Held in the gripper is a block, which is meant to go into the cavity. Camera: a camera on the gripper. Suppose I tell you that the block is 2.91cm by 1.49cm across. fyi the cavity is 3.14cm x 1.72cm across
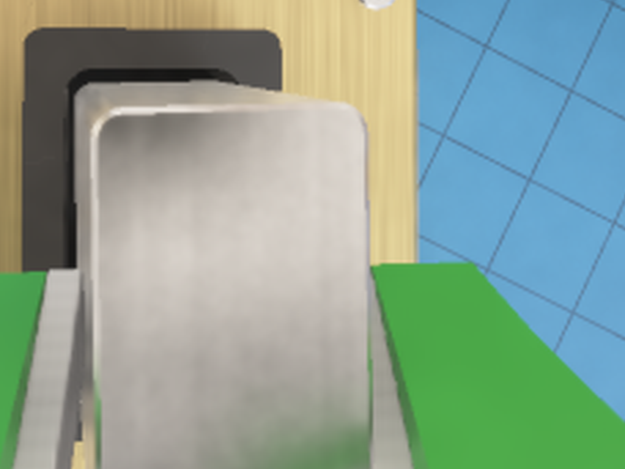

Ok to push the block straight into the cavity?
Yes. It's lined up and straight, so guide it straight in.
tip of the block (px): (156, 236)
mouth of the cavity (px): (153, 232)
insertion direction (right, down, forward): [-0.13, 0.03, 0.99]
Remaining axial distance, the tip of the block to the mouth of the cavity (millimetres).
Unclear when looking along the axis: about 0 to 11 mm. A look from the side would settle it.
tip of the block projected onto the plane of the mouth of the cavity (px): (155, 234)
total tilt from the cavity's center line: 2 degrees
